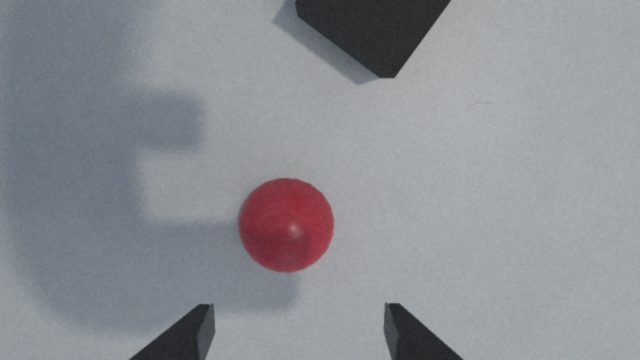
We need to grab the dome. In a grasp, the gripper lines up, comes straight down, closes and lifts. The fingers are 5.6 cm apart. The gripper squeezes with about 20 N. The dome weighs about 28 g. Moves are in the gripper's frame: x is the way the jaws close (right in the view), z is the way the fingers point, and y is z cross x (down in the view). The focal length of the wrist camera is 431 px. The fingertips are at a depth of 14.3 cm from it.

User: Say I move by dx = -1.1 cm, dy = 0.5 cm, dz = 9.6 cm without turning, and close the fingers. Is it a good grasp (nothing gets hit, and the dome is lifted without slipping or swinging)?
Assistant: No.
